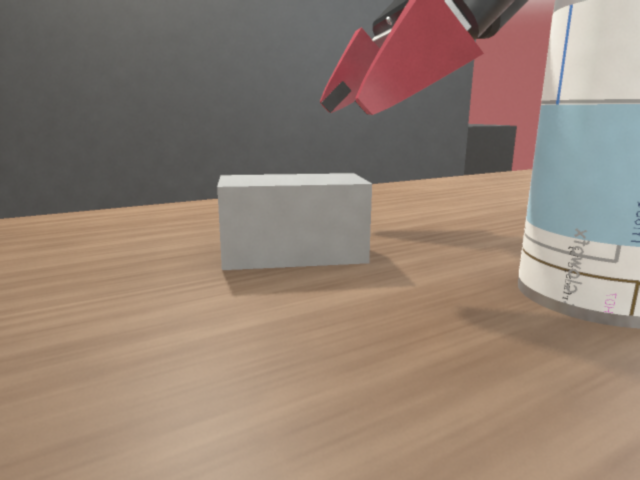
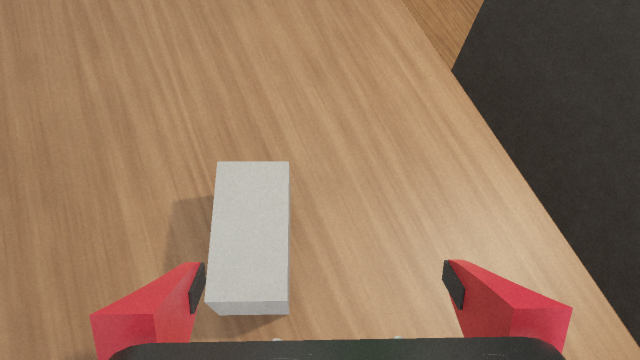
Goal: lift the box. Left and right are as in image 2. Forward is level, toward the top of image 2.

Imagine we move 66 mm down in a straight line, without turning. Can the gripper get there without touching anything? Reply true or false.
false
